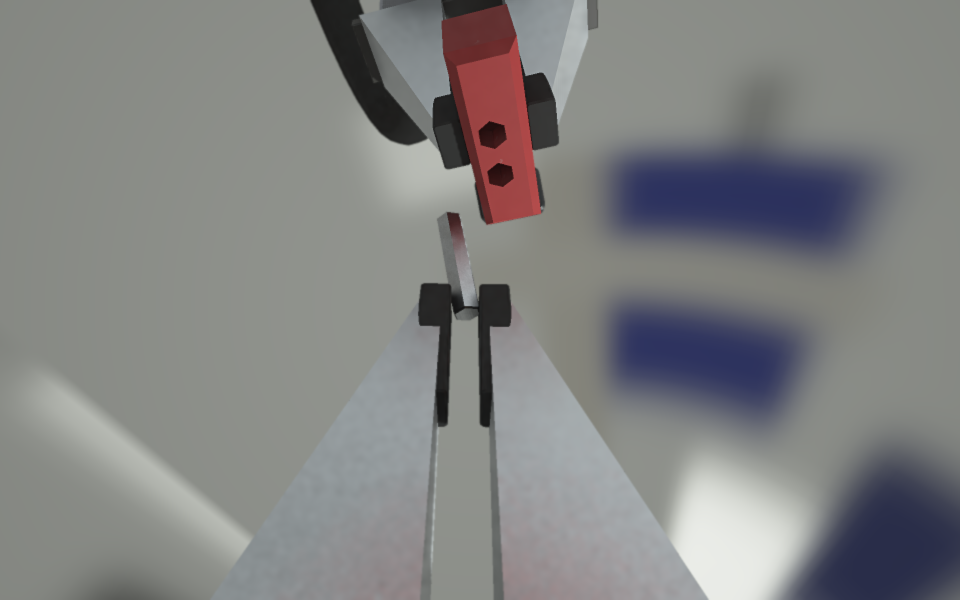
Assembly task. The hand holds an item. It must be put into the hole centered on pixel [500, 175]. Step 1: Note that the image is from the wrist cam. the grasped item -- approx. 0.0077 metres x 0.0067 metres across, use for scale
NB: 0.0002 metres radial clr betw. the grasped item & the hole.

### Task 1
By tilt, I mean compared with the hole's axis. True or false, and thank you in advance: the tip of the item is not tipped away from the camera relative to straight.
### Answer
True
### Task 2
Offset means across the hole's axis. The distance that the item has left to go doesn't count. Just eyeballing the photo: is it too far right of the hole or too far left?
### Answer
It's too far left.
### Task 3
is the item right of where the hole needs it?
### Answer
no
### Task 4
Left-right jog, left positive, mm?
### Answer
-16.0 mm
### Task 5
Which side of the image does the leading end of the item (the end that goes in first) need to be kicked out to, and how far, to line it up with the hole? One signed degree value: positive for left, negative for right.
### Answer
-5°
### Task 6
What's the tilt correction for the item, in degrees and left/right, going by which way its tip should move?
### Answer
5° right
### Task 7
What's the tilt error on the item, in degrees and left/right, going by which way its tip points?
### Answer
5° left
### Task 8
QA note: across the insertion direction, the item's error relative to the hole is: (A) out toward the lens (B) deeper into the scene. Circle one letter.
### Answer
B
